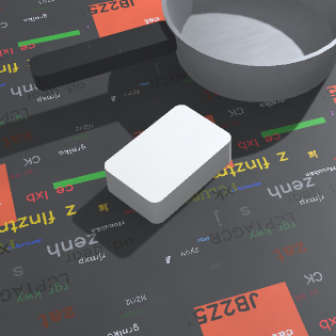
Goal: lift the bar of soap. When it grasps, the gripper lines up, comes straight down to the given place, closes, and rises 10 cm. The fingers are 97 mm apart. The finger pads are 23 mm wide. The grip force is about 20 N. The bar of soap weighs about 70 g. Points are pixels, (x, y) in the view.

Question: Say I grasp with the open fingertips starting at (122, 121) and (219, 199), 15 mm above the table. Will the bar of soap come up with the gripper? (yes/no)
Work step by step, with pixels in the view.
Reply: Way in: clear.
The fingers overlap it by 7 mm from their tips.
Width at the pads: 51 mm
Once gripped, the pads press on it head-on.
Weight: about 70 g
Center of mass: (169, 162), 0 mm horizontally from the middle of where it's gripped
The pads can hold that.
Answer: yes
